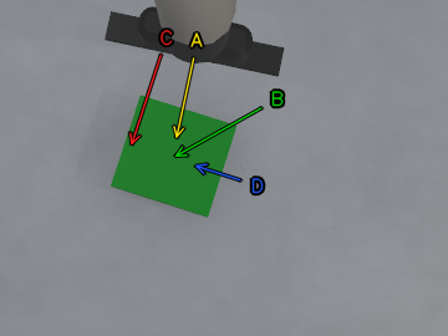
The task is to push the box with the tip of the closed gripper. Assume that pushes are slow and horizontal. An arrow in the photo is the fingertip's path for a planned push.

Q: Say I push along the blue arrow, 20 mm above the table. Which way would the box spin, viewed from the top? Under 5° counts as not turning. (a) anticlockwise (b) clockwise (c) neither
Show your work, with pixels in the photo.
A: The push goes from (240, 180) to (196, 166).
In the photo, it goes mostly left.
The center of mass is at (174, 157).
The push's line passes through the center of mass.
Pushing left, through the center of mass, slides it with almost no turn.
Answer: c
